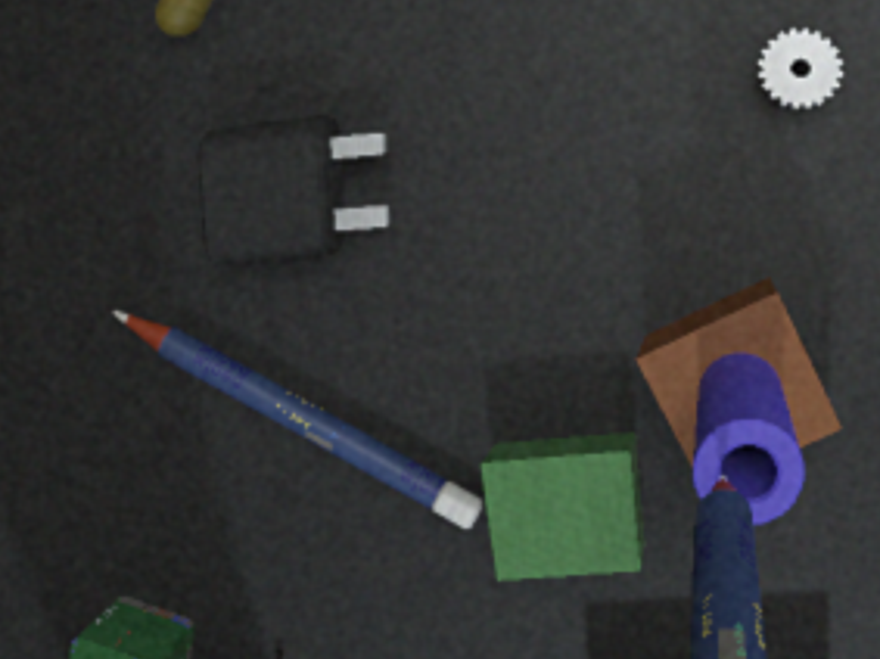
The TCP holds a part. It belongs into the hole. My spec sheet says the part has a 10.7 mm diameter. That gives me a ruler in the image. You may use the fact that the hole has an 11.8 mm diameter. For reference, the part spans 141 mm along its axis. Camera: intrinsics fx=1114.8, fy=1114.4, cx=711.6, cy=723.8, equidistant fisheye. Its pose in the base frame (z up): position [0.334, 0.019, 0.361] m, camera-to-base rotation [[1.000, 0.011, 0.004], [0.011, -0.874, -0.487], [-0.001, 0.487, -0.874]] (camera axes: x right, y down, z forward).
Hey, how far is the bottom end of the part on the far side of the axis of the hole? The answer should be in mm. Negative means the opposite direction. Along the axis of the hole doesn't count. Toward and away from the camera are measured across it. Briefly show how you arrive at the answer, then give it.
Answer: Leading end at (722, 477), hole at (748, 473)
Gap along the axis ≈ 1.5 mm
Pushed straight in, it lands at (722, 475)
Its miss has a component of 0.9 px further from the camera
Scale that way ≈ 4.64 px/mm
Offset = 0.9 / 4.64 = 0.2 mm
Answer: 0.2
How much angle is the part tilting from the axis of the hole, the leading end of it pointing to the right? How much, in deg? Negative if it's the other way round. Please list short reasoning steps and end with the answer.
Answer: Leading end at (722, 477)
50 mm back along its center line: (725, 576)
If it were straight, that would be at (724, 564)
The difference has a component of 0.2 px to the right
At about 6.15 px/mm, that's 0.2 / 6.15 = 0.0 mm
Its back end leans asin(0.0 / 50) = 0° that way
Answer: 0
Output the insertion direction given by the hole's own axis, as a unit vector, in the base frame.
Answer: [0.00, 0.00, -1.00]
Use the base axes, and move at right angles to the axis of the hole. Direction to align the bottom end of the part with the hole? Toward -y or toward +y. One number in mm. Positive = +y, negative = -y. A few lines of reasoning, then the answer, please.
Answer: Move to the right ≈ 5.4 mm, along [1.00, 0.08, 0.00]
Move further from the camera ≈ -0.2 mm, along [0.08, -1.00, 0.00]
y: 5.4 × 0.08 + -0.2 × -1.0 = 0.6 mm
Answer: 0.6
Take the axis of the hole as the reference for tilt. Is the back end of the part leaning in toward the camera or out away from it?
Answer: away
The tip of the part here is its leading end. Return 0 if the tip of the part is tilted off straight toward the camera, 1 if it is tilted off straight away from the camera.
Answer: 0
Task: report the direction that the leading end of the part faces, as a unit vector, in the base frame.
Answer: [0.00, 0.04, -1.00]
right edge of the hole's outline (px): (777, 471)
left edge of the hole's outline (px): (719, 474)
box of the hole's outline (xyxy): [719, 445, 777, 500]
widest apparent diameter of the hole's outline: 58 px
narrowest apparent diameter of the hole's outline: 55 px
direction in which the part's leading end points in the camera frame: [0.00, -0.52, 0.85]
